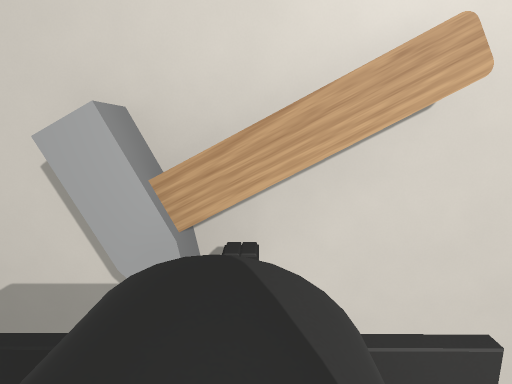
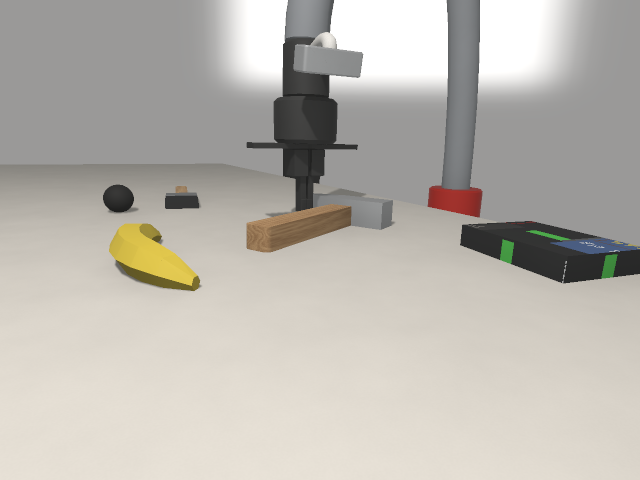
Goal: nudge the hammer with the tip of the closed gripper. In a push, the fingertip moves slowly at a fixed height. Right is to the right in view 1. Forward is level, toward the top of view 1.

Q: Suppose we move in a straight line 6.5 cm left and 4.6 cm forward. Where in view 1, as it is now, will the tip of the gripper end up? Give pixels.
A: [104, 164]

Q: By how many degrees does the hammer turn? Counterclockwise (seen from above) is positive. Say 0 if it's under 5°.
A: 21
